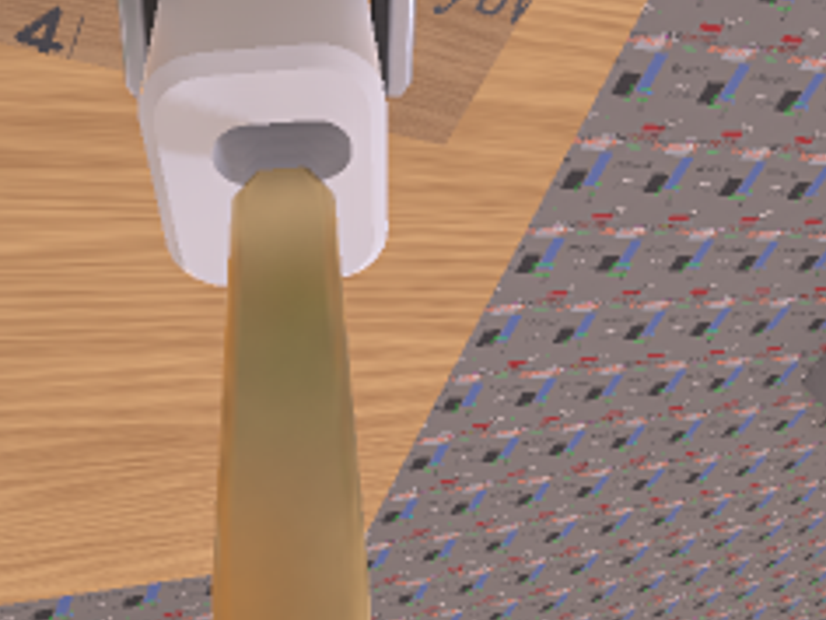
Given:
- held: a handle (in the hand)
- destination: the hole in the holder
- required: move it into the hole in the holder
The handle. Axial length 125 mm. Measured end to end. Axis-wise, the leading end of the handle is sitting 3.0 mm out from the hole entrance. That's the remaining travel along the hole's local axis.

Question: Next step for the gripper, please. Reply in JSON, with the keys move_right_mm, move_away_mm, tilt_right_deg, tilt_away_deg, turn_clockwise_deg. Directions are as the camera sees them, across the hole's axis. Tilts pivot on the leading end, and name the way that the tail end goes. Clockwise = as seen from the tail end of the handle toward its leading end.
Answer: {"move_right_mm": 0.0, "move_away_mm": -0.6, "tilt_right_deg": 0, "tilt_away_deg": 0, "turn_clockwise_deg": 0}
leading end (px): [282, 176]
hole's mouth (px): [281, 153]
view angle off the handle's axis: 38°
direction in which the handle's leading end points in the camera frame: [0.00, -0.63, 0.78]
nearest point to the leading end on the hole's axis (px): [282, 171]
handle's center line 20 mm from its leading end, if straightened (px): [285, 325]
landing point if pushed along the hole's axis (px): [282, 158]
